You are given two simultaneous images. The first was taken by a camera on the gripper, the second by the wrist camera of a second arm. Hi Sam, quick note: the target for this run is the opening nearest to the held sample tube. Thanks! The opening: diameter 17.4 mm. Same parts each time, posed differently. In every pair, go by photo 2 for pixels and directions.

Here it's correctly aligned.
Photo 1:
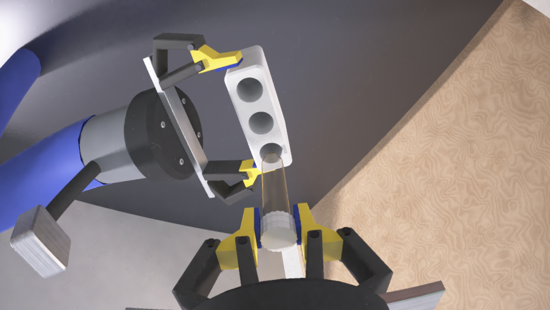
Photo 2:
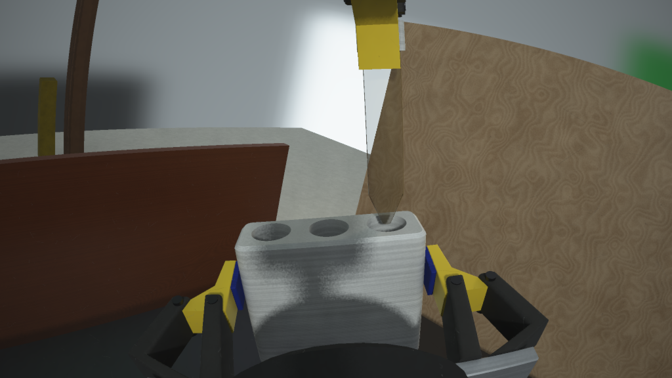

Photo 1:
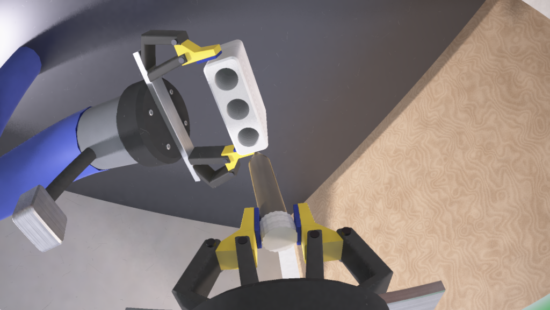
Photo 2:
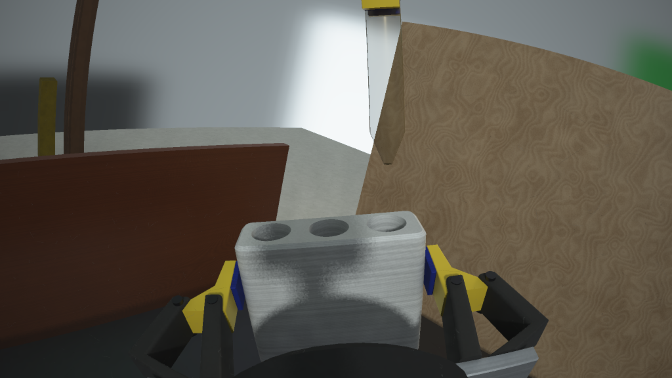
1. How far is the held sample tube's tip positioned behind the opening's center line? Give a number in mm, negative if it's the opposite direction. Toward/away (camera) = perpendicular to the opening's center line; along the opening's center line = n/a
6
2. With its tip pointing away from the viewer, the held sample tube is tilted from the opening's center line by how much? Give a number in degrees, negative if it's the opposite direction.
-8
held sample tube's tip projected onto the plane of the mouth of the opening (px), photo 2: (388,216)
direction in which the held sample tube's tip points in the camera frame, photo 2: [0.04, 0.98, 0.21]

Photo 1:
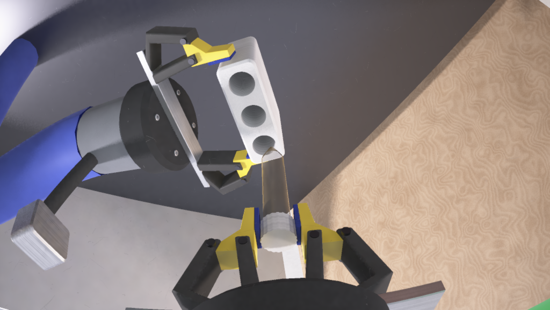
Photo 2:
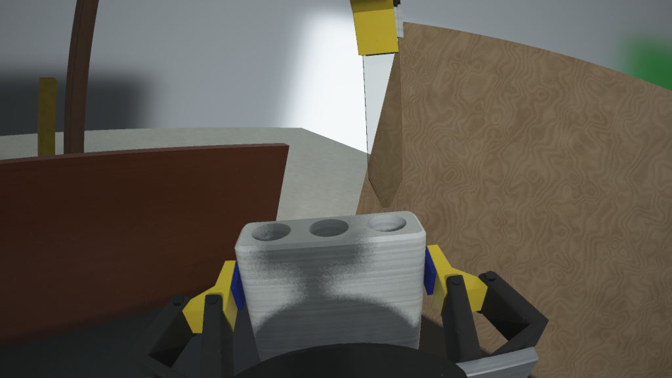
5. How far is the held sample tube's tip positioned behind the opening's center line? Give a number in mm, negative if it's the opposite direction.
5
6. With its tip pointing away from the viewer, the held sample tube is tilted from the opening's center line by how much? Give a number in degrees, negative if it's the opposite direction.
0
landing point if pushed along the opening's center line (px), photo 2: (386,217)
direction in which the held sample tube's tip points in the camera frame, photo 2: [0.06, 0.94, 0.34]
